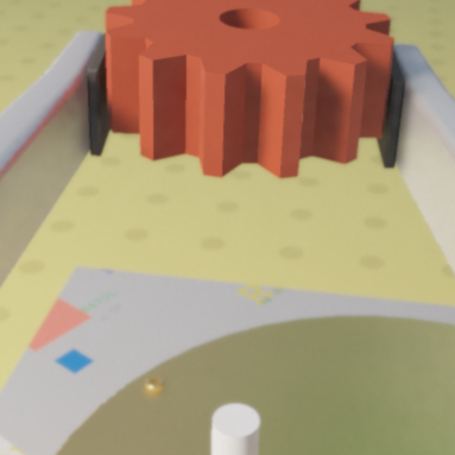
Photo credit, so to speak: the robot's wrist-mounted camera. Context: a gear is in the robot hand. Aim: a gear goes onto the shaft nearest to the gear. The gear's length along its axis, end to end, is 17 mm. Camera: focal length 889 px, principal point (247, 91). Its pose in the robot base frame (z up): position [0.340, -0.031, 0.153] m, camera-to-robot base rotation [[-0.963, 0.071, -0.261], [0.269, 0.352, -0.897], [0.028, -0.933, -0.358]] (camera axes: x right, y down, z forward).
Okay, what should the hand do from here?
Tilt the gear's back end 3° away from the camera, pivoting on its lower end. Move the gear 2.6 mm towards the camera. Then guide it straight on.

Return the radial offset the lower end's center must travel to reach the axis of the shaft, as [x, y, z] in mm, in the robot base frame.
[0.8, 2.5, 0.0]

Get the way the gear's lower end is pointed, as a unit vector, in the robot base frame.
[-0.01, -0.06, -1.00]

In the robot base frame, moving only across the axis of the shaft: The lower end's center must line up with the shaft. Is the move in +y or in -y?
+y

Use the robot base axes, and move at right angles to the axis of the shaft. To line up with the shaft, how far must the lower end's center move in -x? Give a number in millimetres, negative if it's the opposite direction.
-0.8
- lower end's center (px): (245, 110)
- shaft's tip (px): (236, 420)
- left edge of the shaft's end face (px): (212, 419)
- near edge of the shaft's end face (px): (235, 436)
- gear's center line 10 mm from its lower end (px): (247, 57)
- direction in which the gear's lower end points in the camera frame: [-0.04, 0.91, 0.41]
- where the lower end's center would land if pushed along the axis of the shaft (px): (236, 411)
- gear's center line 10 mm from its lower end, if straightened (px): (247, 56)
